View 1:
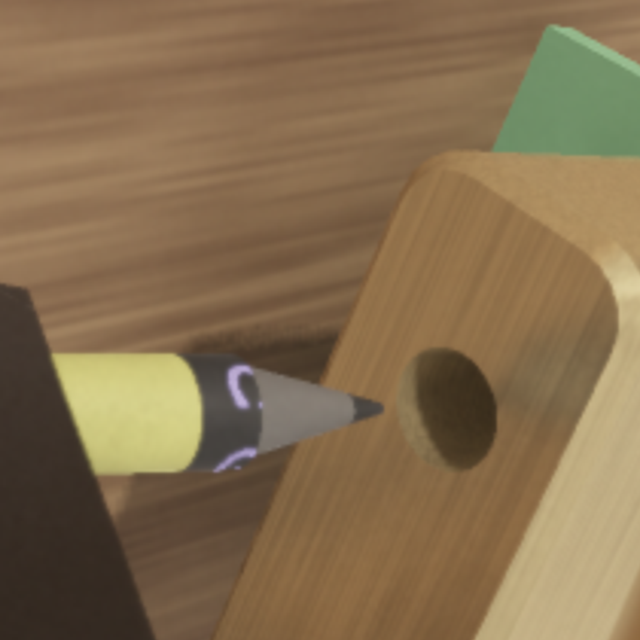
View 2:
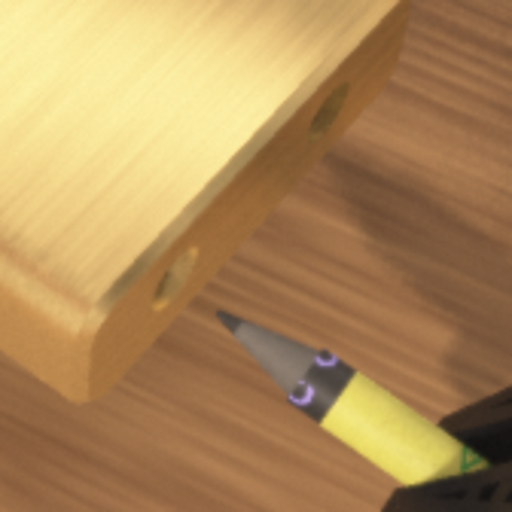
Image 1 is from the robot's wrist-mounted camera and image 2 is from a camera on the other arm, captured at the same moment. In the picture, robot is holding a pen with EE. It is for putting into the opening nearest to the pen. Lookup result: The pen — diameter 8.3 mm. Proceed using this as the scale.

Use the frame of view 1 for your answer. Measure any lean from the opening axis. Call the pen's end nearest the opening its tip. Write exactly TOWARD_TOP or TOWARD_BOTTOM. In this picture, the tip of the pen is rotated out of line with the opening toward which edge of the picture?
TOWARD_BOTTOM

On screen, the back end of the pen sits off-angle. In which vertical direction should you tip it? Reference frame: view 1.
Down

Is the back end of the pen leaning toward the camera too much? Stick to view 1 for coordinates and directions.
No

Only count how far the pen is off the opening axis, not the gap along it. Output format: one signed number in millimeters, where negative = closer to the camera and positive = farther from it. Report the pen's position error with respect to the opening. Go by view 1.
0.7

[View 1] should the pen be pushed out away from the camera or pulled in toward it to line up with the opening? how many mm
pulled in toward the camera, 0.7 mm
